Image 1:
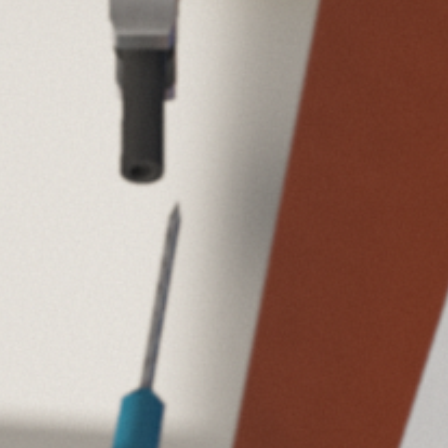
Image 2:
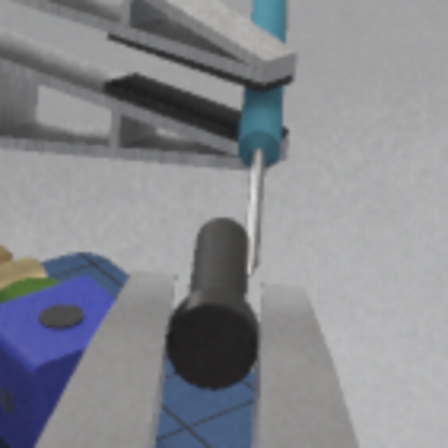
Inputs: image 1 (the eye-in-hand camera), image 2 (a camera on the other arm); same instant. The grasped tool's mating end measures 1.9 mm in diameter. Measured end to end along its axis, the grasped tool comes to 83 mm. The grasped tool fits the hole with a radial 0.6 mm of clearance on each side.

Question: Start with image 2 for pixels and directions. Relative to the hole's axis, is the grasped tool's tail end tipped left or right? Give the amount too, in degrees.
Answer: right, 1 deg
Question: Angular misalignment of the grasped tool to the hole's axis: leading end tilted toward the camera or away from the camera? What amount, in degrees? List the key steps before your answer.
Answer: Leading end at (249, 277)
50 mm back along its center line: (264, 87)
If it were straight, that would be at (257, 131)
The difference has a component of 45.2 px toward the camera
At about 6.4 px/mm, that's 45.2 / 6.4 = 7.1 mm
Its tail end leans asin(7.1 / 50) = 8° that way, so its leading end points away from the camera
=> away, 8 deg
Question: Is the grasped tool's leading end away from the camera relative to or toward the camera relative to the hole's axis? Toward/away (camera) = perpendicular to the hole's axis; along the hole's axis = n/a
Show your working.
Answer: Image 2: leading end at (249, 277), hole at (222, 243)
Image 1: leading end at (177, 201), hole at (142, 172)
Let g be the gap along the axis, d the offset away from image 2's camera, and s the offset to the right in image 2
s ≈ 3.5 mm
In image 2 it looks -3.6 mm out along the axis: 0.4 g - 0.92 d + 0.02 s = -3.6
In image 1 it looks 3.8 mm out along the axis: 0.84 g - 0.01 d + 0.55 s = 3.8
Solving: g = 2.3 mm, d = 5.0 mm
=> away
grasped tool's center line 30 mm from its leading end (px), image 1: (144, 397)
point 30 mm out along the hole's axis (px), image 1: (138, 371)
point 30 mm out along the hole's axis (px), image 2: (231, 151)
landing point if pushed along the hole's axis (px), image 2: (249, 286)
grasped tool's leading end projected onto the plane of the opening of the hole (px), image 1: (177, 186)
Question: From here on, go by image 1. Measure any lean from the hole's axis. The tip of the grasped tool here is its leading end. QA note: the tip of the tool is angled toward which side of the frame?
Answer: Right
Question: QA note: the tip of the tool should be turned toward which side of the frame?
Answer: Left
